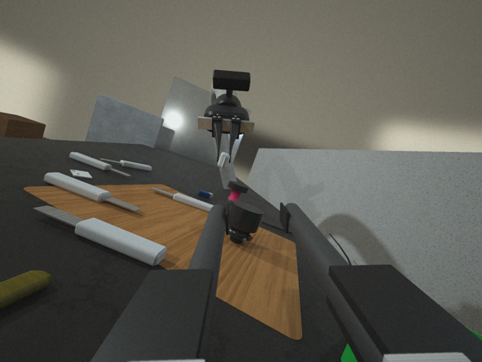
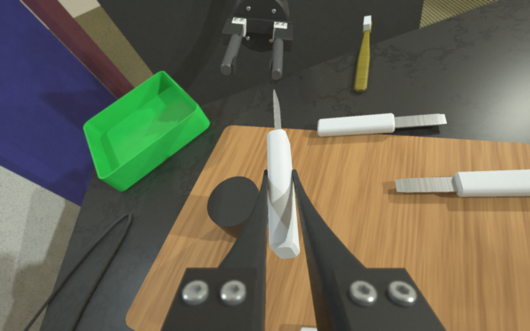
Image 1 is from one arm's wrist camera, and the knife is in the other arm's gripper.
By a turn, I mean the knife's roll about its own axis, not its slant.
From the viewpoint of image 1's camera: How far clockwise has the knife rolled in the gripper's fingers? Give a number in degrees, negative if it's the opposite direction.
+16
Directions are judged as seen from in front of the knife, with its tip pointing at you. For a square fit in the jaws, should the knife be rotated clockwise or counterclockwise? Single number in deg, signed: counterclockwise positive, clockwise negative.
+16
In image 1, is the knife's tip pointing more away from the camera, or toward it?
Toward
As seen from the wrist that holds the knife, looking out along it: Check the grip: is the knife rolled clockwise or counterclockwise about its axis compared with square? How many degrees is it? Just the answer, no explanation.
Counterclockwise, 16 degrees
